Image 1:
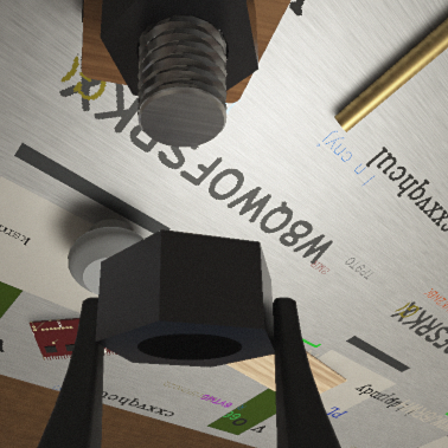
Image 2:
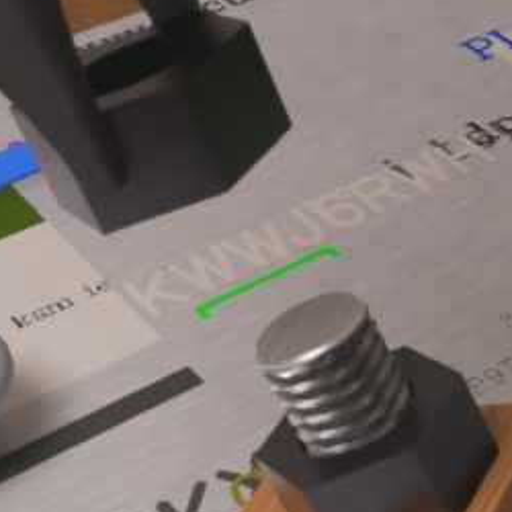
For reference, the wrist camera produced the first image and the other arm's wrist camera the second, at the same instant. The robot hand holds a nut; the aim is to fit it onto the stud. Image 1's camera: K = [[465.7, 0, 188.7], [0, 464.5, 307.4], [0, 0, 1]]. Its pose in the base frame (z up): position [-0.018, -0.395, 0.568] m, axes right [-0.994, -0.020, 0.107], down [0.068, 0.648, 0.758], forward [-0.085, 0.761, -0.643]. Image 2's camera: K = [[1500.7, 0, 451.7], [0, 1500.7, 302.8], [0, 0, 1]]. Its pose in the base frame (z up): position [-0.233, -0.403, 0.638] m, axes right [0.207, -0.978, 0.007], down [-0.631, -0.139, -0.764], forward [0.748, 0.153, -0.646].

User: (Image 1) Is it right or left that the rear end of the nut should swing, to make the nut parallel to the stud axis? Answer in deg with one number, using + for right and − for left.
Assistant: 0

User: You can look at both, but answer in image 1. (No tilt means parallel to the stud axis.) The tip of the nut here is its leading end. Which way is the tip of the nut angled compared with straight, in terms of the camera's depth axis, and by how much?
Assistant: Away from the camera, 4°

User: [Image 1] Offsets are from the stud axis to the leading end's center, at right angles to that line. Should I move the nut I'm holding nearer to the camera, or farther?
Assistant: I should move it nearer.
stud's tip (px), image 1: [182, 122]
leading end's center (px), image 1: [189, 270]
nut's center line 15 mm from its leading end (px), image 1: [189, 326]
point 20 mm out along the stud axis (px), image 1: [182, 191]
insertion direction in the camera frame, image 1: [0.00, -0.96, 0.26]
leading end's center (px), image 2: [176, 168]
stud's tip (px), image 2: [307, 325]
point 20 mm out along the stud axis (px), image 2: [259, 238]
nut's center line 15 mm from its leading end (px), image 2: [140, 93]
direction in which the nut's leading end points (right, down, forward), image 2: [0.32, 0.82, 0.47]
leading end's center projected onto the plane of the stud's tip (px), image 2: [272, 339]
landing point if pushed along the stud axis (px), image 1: [189, 139]

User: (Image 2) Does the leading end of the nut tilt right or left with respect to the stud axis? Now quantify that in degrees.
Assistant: 4 deg left

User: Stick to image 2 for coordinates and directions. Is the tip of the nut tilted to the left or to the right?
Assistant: The tip is tilted to the left.
